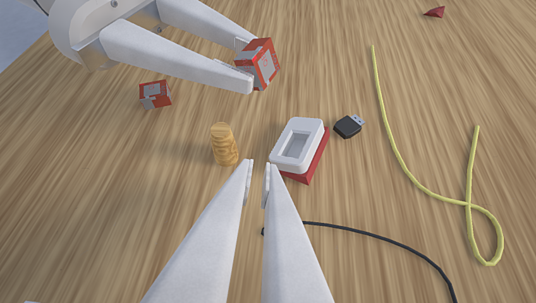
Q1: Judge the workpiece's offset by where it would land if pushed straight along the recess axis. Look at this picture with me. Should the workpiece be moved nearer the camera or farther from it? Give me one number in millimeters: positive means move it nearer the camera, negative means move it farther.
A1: +14.7 mm
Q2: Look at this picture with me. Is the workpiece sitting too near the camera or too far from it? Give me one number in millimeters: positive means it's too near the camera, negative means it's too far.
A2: -14.7 mm
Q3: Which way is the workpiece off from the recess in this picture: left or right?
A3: left
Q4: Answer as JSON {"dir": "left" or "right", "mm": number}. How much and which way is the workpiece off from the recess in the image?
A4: {"dir": "left", "mm": 6.4}
